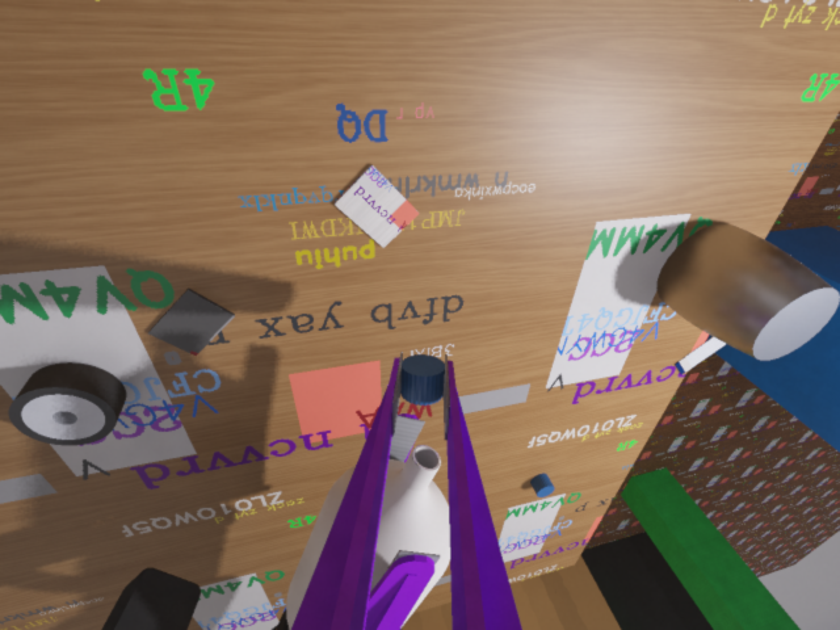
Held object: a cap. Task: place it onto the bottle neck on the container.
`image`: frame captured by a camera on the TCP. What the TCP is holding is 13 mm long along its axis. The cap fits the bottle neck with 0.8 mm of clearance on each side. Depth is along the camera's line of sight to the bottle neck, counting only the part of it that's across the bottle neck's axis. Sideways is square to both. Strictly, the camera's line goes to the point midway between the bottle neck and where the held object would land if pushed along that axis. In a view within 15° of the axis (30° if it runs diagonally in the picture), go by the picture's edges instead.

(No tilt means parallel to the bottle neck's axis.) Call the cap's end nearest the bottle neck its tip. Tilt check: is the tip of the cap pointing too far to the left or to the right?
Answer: right
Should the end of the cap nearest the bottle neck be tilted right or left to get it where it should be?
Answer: left
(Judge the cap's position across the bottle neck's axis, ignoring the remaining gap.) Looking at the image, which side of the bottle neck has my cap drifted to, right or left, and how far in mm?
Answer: Left, 13.7 mm
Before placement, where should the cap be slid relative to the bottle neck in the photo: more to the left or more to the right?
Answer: It should be slid more to the right.
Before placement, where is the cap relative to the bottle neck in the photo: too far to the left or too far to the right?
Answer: It's too far to the left.
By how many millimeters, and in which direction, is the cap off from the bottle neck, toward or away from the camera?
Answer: 21.3 mm away from the camera
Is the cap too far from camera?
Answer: Yes
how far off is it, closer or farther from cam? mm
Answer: farther, 21.3 mm
